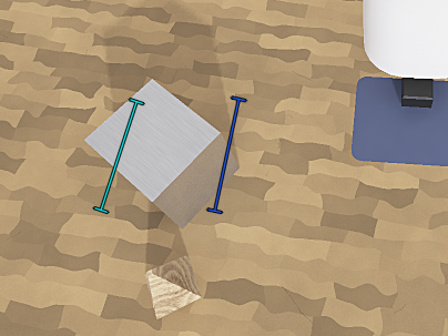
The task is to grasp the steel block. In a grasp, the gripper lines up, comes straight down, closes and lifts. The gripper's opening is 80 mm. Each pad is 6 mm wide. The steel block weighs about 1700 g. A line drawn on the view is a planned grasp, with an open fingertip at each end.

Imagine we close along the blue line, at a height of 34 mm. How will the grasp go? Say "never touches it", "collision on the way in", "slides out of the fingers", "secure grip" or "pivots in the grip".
slides out of the fingers
